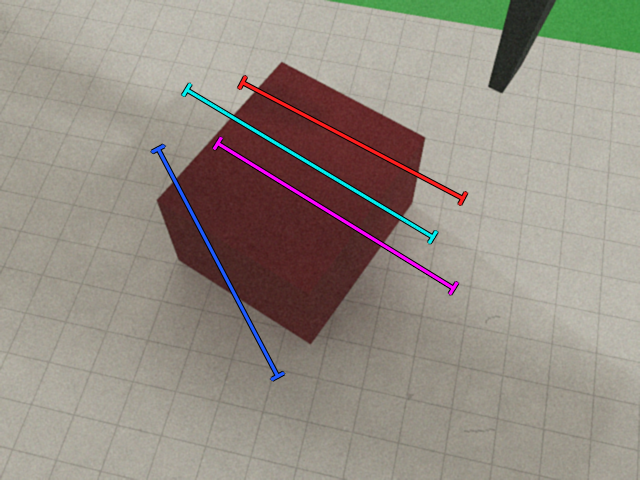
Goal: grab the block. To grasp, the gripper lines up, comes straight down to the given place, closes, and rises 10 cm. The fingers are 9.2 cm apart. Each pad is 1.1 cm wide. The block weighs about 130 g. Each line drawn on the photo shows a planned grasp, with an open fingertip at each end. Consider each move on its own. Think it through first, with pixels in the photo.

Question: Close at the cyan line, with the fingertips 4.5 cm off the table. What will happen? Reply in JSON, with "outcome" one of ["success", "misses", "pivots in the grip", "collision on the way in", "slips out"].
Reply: Open fingertips: [186, 89] and [432, 237]
Way in: clear.
Between the pads: nothing. They close 0.4 cm short of it.
Answer: {"outcome": "misses"}

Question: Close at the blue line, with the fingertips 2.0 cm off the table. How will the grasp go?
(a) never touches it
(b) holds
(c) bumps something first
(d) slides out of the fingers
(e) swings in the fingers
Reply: Open fingertips: [158, 148] and [277, 376]
Way in: clear.
The fingers overlap it by 2.0 cm from their tips.
They meet a corner or a slope.
That's too steep for friction to hold.
Answer: d
